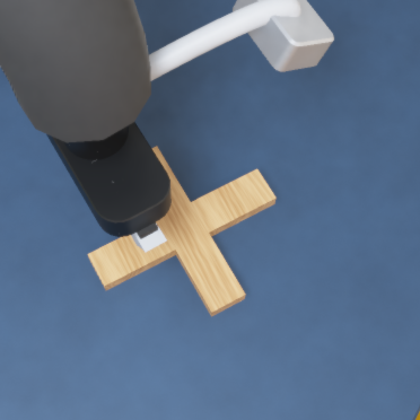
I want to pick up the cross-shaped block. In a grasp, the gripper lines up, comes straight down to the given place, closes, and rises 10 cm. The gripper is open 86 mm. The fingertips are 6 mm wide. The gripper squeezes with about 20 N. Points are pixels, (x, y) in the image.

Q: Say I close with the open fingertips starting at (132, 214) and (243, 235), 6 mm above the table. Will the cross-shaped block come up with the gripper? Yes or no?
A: Yes
